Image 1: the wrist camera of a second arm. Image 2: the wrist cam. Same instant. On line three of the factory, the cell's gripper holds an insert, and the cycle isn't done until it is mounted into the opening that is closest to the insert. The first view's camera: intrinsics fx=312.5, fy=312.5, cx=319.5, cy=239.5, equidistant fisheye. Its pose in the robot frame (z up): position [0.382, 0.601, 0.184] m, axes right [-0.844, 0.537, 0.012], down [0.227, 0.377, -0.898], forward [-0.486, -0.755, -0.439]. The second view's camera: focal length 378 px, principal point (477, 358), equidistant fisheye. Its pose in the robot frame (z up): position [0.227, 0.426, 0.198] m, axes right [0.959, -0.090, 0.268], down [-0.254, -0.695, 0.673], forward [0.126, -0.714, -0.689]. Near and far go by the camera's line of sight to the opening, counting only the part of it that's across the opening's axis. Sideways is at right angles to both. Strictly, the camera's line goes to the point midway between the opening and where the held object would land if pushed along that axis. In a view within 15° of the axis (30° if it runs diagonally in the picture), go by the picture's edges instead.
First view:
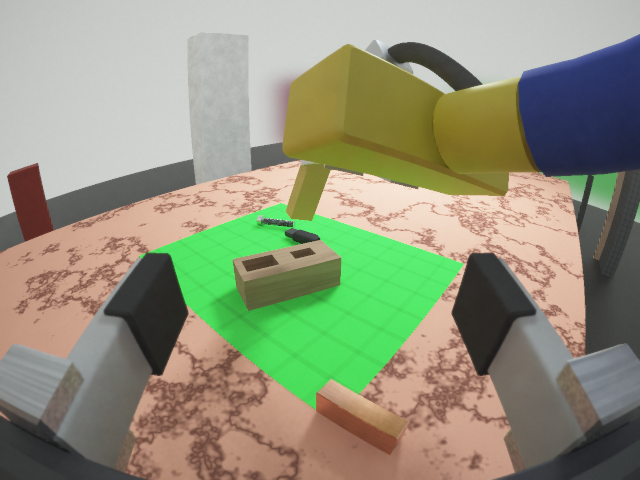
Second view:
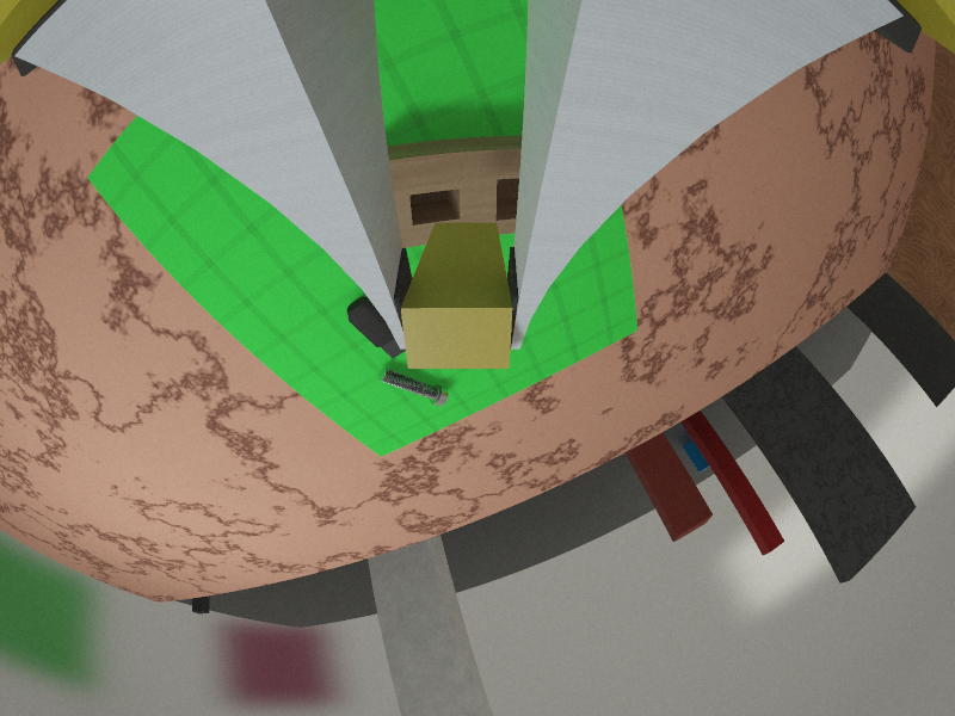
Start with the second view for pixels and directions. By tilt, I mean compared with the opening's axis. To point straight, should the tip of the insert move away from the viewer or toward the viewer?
toward
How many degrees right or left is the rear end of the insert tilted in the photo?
10° left.
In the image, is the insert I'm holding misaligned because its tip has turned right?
Yes
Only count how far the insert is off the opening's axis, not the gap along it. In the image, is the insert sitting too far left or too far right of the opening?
Right
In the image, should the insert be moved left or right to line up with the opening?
Left
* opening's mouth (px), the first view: (302, 253)
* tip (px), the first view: (298, 216)
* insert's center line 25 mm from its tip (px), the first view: (306, 192)
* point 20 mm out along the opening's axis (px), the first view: (302, 235)
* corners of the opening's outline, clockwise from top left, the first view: (289, 252), (309, 247), (316, 253), (295, 258)
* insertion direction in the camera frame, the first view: [-0.01, 0.90, 0.44]
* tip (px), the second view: (466, 241)
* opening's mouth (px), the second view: (435, 207)
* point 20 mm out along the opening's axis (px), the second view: (444, 223)
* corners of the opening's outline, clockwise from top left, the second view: (409, 195), (459, 189), (460, 218), (412, 225)
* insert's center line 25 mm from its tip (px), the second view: (463, 264)
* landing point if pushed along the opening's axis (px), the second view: (444, 204)
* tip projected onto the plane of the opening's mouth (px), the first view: (299, 254)
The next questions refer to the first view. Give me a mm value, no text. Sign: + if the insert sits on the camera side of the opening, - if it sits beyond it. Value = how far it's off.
2.4
